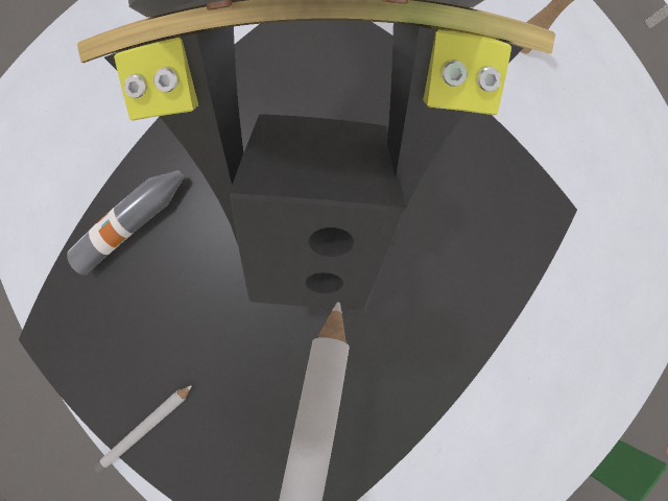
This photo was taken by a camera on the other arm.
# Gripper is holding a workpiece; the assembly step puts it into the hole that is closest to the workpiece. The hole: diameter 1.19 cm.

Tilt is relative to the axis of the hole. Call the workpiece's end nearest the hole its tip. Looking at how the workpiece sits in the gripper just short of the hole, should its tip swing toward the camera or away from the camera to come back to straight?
Its tip should swing 3° away from the camera.

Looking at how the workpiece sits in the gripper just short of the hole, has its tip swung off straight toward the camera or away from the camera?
Its tip has swung 3° toward the camera.

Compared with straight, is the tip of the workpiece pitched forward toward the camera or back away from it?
The tip is pitched forward toward the camera.

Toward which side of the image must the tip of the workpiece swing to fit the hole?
Left

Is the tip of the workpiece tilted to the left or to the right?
The tip is tilted to the right.

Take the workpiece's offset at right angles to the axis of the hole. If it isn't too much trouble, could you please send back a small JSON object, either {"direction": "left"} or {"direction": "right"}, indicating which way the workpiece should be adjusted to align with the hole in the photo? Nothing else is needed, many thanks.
{"direction": "left"}

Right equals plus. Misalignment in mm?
2 mm

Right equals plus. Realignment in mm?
-2 mm
